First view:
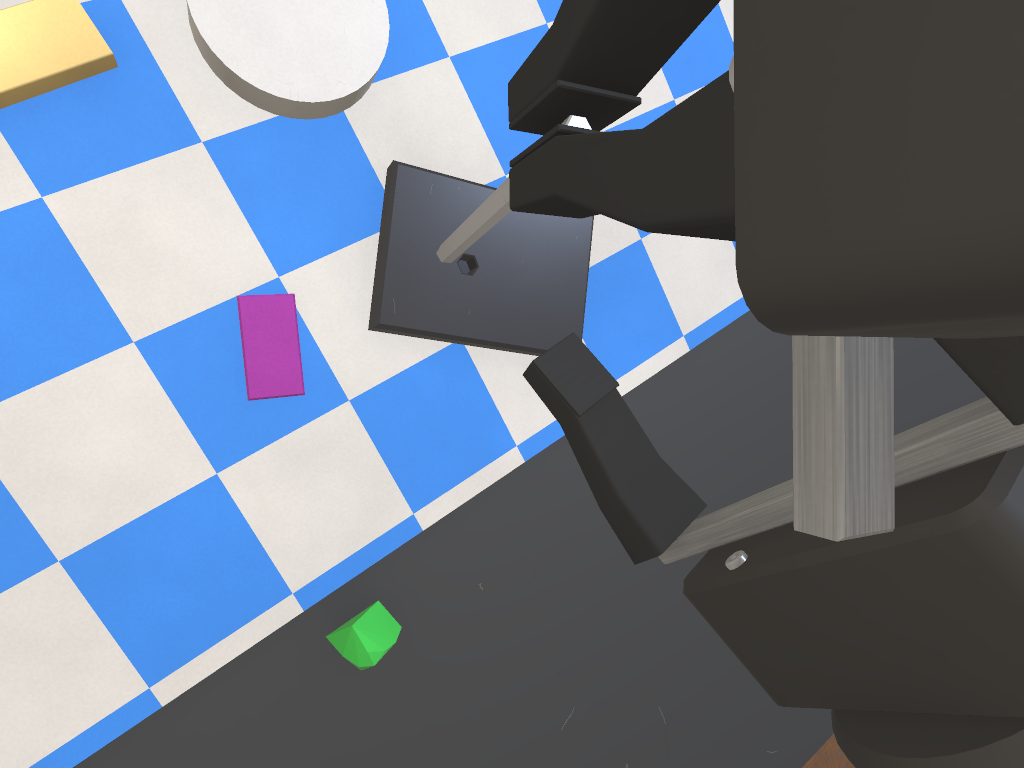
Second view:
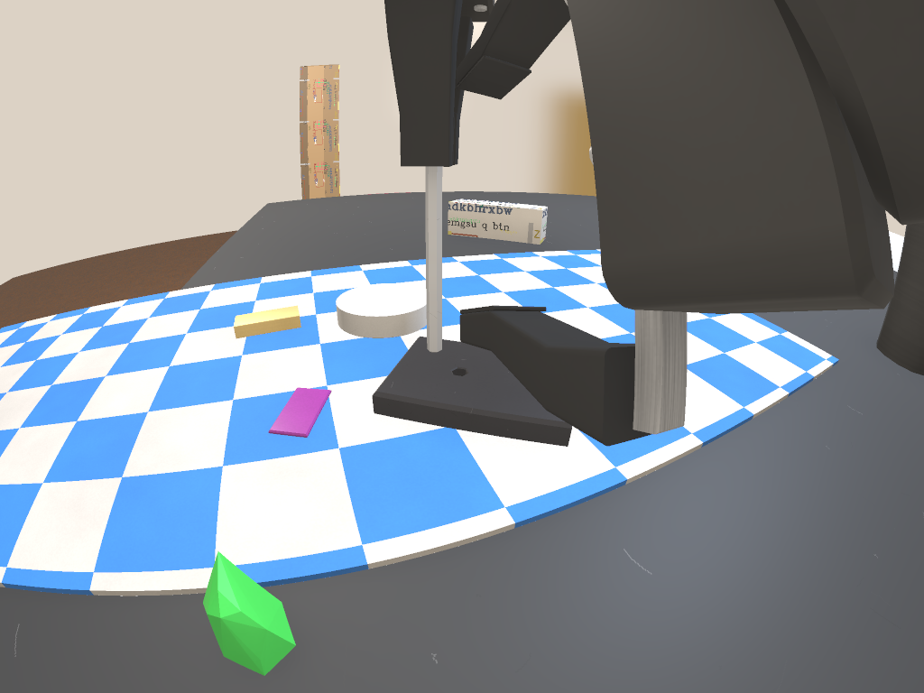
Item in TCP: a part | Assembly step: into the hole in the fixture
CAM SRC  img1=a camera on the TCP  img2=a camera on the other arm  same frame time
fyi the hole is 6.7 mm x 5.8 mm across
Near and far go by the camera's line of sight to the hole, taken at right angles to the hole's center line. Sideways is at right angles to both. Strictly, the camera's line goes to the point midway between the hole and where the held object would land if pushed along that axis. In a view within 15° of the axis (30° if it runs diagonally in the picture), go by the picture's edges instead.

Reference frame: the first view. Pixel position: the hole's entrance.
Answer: (468, 264)
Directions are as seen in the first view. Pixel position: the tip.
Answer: (445, 254)
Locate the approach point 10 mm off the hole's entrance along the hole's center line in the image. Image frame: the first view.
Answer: (479, 258)
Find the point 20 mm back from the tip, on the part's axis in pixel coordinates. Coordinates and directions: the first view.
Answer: (467, 234)
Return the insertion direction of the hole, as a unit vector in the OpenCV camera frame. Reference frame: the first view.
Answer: [-0.42, 0.01, 0.91]
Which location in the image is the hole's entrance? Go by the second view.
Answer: (459, 371)
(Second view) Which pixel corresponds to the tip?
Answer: (434, 350)
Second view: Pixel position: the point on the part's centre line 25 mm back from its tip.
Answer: (434, 289)
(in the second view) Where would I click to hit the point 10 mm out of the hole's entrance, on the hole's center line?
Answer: (460, 349)
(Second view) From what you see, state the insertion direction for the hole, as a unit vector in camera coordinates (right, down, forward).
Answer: [-0.03, 0.90, 0.44]
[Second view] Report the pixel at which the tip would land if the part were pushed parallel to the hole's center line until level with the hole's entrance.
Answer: (434, 368)
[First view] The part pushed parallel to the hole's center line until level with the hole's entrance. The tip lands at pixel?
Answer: (437, 259)
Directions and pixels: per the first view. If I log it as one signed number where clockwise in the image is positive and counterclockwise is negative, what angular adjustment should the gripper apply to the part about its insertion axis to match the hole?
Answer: 7.8°
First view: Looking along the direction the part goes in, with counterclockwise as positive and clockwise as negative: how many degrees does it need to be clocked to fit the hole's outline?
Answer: -7.8°
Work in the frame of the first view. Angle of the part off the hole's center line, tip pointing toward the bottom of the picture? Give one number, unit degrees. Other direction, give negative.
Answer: 4.2
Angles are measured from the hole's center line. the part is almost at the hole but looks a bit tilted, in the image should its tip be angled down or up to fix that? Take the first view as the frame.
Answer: its tip should be angled up.
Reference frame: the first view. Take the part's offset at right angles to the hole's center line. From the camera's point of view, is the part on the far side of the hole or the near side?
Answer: The near side
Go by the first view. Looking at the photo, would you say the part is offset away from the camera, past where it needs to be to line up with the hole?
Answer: No
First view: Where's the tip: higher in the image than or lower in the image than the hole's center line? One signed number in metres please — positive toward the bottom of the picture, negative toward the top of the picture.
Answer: -0.0062
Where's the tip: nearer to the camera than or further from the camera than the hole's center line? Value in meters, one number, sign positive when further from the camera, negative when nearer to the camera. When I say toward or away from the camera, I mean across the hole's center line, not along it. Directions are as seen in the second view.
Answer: 0.0023
